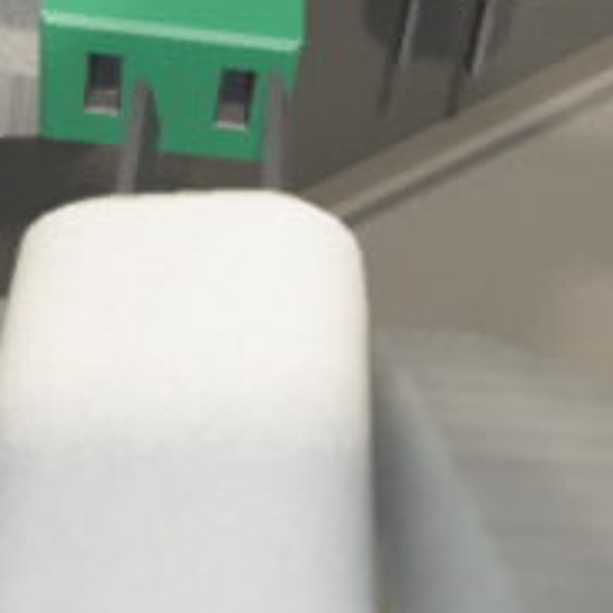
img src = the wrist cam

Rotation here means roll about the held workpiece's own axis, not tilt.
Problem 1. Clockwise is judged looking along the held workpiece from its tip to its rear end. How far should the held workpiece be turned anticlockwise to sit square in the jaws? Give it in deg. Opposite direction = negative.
10

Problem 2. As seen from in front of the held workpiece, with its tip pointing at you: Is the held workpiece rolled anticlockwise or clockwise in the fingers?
Clockwise
